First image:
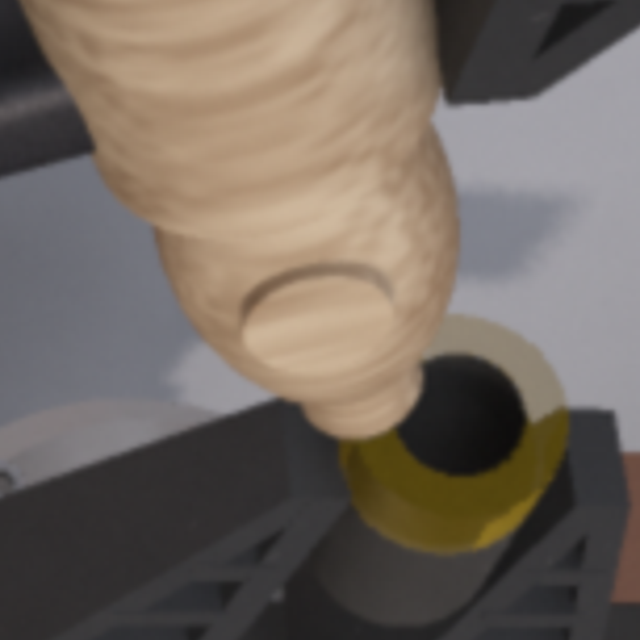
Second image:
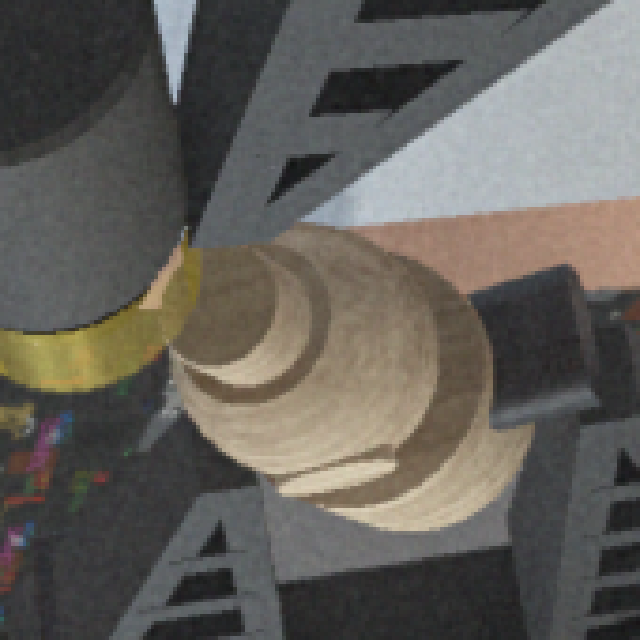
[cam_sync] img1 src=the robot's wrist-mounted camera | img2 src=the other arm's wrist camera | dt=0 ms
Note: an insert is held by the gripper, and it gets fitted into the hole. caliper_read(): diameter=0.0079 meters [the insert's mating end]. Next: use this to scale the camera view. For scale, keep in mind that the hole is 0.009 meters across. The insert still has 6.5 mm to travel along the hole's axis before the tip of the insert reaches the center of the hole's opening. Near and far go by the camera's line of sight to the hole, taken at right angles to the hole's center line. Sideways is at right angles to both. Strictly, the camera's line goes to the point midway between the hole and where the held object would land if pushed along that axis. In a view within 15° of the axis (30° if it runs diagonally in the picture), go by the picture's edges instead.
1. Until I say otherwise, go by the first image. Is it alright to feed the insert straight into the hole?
No. Tilt the insert's rear end 21° right, pivoting on its tip. Move the insert 6.6 mm right and 4.0 mm away from the camera. Then push it straight in.
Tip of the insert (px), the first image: [361, 387]
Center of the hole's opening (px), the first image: [459, 414]
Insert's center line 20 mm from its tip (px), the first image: [294, 187]
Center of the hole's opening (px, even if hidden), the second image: [76, 275]
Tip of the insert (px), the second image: [217, 305]
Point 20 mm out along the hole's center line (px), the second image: [121, 418]
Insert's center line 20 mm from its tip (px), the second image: [319, 362]
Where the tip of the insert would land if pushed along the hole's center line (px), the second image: [208, 252]
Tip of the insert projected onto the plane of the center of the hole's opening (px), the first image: [346, 428]
